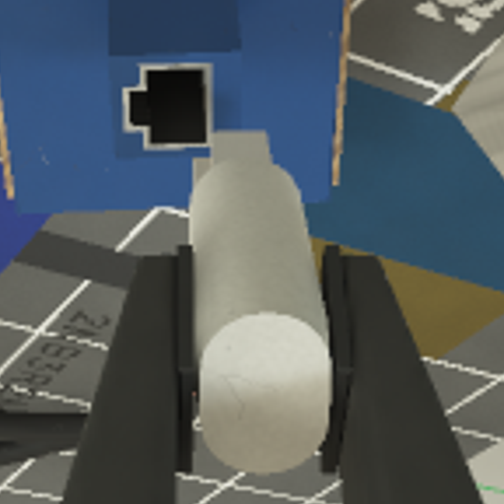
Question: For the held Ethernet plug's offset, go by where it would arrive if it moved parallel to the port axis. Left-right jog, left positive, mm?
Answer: 7 mm

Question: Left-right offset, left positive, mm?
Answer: -7 mm

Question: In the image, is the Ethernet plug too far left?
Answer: No

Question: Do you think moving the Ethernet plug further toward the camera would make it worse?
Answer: No

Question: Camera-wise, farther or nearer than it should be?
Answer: Farther

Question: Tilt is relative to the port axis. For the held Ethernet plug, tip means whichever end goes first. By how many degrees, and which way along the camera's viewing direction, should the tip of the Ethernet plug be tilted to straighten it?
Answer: 20° toward the camera
